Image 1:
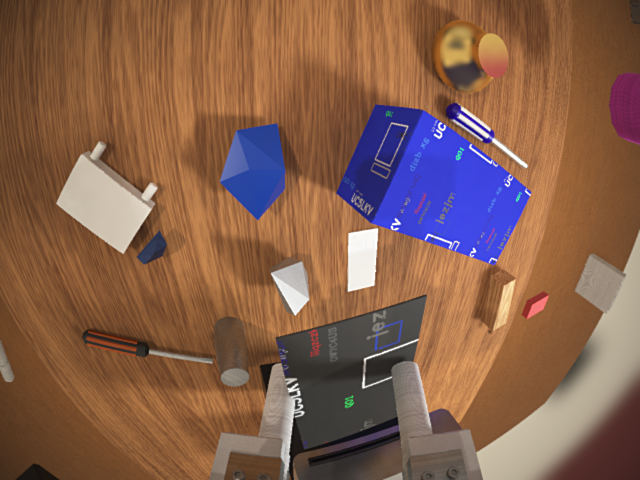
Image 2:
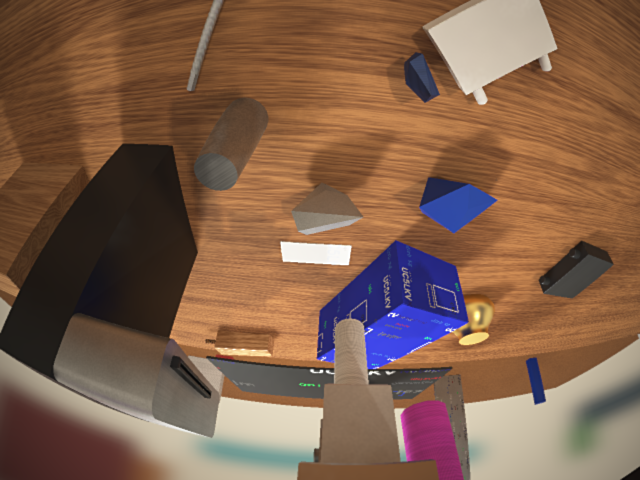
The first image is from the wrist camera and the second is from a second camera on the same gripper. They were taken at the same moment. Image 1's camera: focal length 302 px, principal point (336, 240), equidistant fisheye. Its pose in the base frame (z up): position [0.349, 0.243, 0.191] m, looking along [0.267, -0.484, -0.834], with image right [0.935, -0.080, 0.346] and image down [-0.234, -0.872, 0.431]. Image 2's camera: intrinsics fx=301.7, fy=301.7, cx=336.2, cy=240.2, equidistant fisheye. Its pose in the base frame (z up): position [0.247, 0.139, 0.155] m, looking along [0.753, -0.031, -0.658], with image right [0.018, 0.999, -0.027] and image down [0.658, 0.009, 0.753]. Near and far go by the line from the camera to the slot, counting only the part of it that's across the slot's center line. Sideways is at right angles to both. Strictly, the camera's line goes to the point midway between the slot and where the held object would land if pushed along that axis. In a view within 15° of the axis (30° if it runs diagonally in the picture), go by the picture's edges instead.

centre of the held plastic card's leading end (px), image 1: (353, 433)
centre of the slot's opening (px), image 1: (359, 447)
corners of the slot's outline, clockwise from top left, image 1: (312, 459), (399, 432), (400, 434), (313, 461)
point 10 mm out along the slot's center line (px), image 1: (362, 440)
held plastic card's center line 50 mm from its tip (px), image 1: (355, 380)
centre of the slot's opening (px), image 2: (198, 382)
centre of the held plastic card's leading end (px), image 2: (227, 376)
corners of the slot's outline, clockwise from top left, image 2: (181, 362), (210, 392), (210, 395), (181, 366)
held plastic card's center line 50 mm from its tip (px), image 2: (345, 387)
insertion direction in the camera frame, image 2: [-0.99, -0.13, -0.11]
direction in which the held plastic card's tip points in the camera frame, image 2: [-1.00, -0.05, -0.01]
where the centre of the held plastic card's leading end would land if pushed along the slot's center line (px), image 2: (198, 371)
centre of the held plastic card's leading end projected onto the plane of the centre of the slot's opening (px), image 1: (350, 443)
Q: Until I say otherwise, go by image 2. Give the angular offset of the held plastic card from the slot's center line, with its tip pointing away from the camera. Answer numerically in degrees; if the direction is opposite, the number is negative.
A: +7
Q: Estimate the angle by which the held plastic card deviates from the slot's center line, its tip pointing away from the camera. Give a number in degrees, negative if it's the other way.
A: +7
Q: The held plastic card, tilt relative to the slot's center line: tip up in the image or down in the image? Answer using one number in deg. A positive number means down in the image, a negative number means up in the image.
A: +1
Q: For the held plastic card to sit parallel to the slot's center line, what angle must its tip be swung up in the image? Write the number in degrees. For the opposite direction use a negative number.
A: +1
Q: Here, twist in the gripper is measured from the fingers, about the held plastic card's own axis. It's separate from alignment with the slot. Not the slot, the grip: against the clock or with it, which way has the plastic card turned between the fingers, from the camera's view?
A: against
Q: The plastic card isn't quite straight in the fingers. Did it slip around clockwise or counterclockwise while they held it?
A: It slipped around counterclockwise, 22 degrees.
